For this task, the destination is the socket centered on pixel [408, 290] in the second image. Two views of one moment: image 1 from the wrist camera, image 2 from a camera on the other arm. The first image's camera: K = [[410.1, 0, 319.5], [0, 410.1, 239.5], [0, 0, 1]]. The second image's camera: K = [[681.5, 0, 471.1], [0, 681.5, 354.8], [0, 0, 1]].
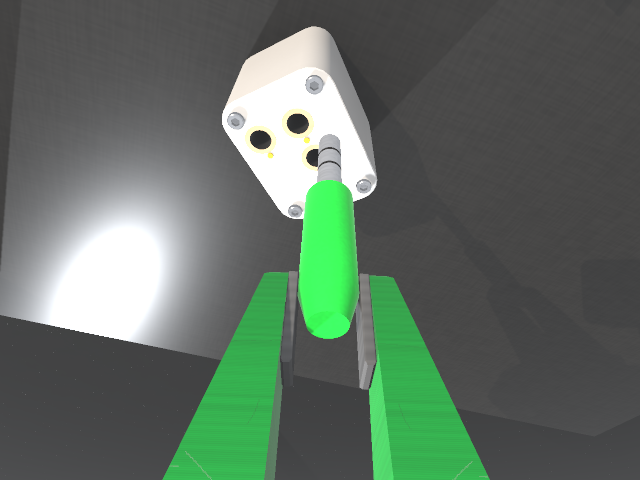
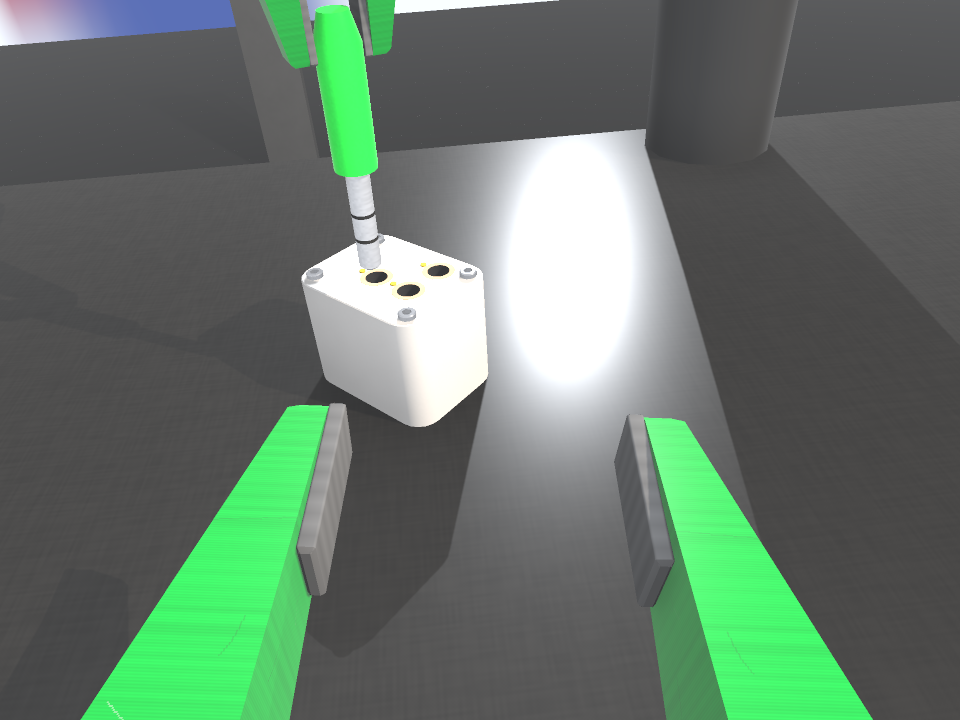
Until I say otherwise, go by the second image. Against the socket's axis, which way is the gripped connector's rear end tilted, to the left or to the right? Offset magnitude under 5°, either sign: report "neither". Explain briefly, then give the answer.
Tip at (371, 265)
50 mm back along its center line: (344, 88)
If it were straight, that would be at (340, 85)
The difference has a component of 3.4 px to the right
At about 4.2 px/mm, that's 3.4 / 4.2 = 0.8 mm
Its rear end leans asin(0.8 / 50) = 1° that way, so its tip points to the left
Answer: neither
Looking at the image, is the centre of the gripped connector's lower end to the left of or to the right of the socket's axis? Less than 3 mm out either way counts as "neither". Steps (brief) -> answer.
Tip at (371, 265), socket at (408, 290)
Gap along the axis ≈ 11.7 mm
Pushed straight in, it lands at (376, 300)
Its miss has a component of 32.8 px to the left
Scale that way ≈ 3.36 px/mm
Offset = 32.8 / 3.36 = 9.8 mm
Answer: Left
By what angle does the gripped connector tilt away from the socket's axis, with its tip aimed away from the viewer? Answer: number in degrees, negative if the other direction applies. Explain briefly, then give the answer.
Tip at (371, 265)
50 mm back along its center line: (344, 88)
If it were straight, that would be at (340, 85)
The difference has a component of 3.0 px toward the viewer
At about 1.19 px/mm, that's 3.0 / 1.19 = 2.5 mm
Its rear end leans asin(2.5 / 50) = 3° that way, so its tip points away from the viewer
Answer: 3
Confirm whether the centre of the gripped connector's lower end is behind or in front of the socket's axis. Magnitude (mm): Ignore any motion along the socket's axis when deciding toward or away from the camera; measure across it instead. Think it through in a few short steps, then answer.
The second image: tip at (371, 265), socket at (408, 290)
The first image: tip at (329, 142), socket at (297, 123)
Let g be the gap along the axis, d the offset away from the second image's camera, and s the offset to the right in the second image
s ≈ -9.7 mm
In the second image it looks 8.3 mm out along the axis: 0.85 g + 0.52 d + 0.01 s = 8.3
In the first image it looks 3.9 mm out along the axis: 0.46 g + 0.88 d - 0.11 s = 3.9
Solving: g = 11.6 mm, d = -2.9 mm
Answer: 2.9 mm in front
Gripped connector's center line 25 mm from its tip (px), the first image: (329, 188)
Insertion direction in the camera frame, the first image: [0.02, -0.68, 0.73]
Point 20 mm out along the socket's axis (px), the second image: (400, 230)
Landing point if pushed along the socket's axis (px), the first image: (329, 123)
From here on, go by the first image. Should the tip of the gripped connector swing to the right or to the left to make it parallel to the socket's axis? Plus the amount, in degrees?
0°
